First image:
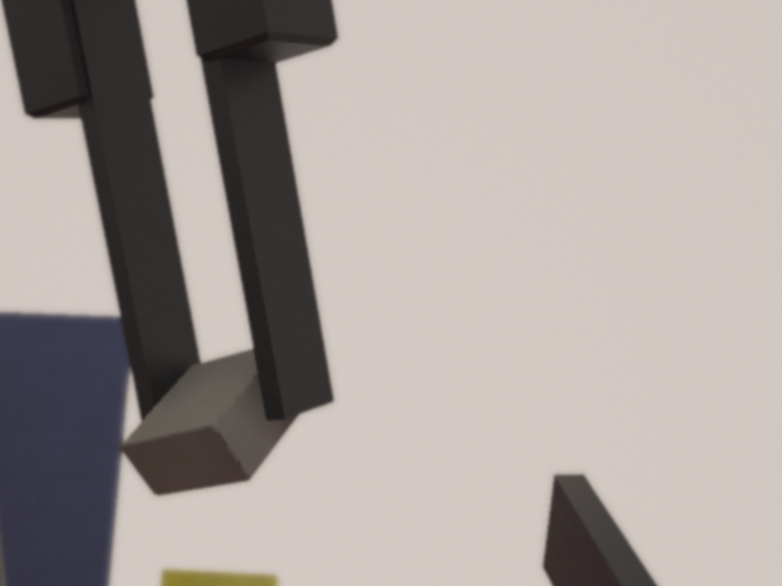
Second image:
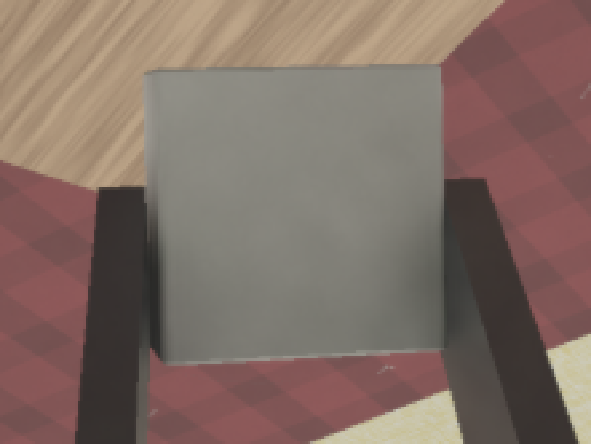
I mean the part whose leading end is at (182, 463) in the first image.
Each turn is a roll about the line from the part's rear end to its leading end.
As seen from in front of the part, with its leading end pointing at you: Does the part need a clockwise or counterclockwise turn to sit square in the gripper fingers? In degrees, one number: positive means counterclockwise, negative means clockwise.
-7
